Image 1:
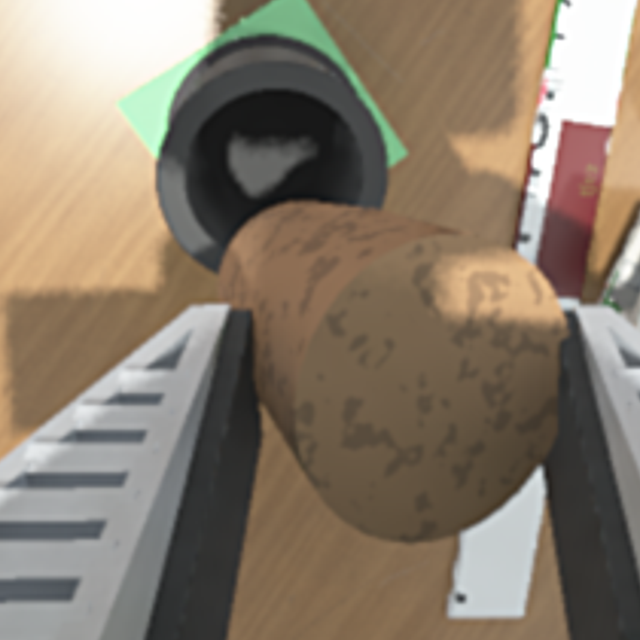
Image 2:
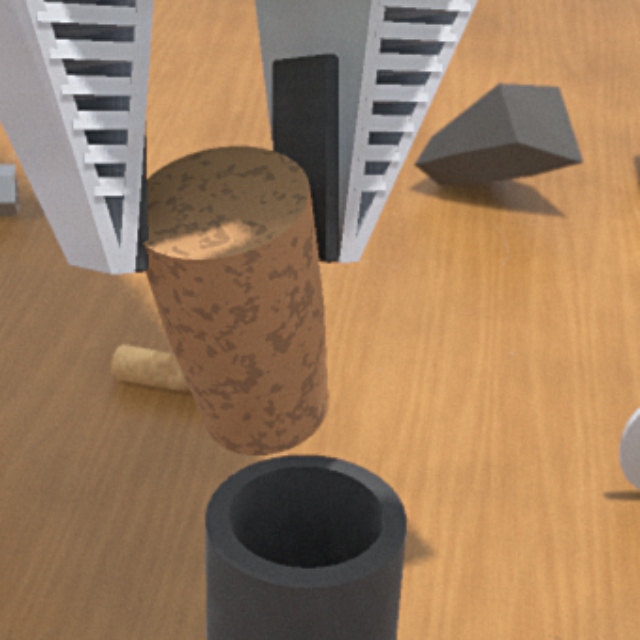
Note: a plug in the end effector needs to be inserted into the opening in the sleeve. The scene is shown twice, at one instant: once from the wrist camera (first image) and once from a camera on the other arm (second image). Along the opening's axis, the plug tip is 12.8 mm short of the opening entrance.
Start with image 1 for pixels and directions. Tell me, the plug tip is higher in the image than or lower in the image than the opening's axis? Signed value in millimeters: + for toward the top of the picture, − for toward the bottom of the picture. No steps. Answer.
-9.4
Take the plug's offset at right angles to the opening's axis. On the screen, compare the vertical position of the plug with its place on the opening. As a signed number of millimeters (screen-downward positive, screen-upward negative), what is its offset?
+9.4 mm
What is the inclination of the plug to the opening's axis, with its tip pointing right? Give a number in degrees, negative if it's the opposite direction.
-13.2
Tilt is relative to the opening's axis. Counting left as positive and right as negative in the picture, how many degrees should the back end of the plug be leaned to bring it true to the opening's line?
13.2°
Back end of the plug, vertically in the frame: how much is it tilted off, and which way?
4.3°, up
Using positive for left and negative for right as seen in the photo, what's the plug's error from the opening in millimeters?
-1.8 mm
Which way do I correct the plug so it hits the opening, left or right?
left
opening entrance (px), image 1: (276, 175)
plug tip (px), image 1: (298, 280)
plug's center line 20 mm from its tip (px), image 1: (362, 327)
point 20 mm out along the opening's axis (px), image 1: (282, 213)
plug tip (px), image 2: (266, 408)
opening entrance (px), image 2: (306, 514)
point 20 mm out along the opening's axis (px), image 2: (311, 398)
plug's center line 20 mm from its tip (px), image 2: (242, 301)
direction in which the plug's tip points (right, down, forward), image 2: [0.11, 0.72, 0.68]
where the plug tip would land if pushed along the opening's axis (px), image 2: (265, 480)
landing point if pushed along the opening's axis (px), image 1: (291, 249)
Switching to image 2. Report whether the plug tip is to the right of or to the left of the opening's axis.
left
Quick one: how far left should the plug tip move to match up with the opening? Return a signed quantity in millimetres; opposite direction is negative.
-6.0
